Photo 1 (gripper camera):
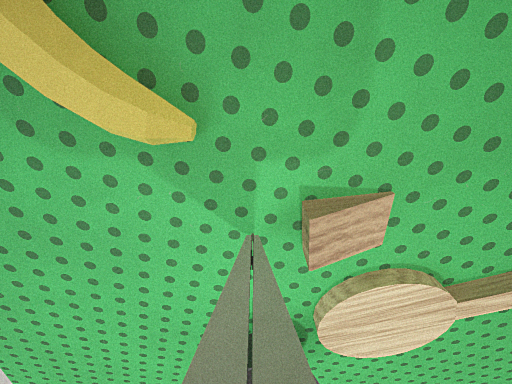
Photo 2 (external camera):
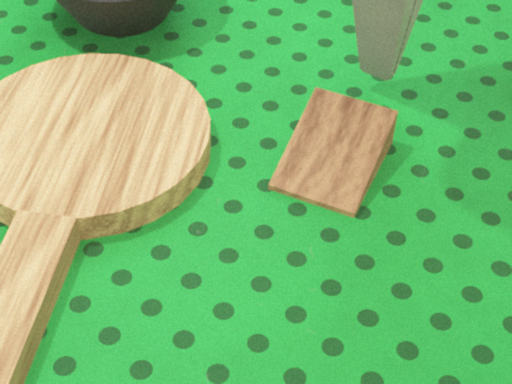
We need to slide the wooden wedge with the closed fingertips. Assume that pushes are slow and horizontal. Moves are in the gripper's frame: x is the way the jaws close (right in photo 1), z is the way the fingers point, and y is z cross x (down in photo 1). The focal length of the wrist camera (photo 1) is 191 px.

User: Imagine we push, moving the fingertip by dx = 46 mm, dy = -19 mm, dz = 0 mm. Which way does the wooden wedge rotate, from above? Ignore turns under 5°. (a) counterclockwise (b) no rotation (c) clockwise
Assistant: c
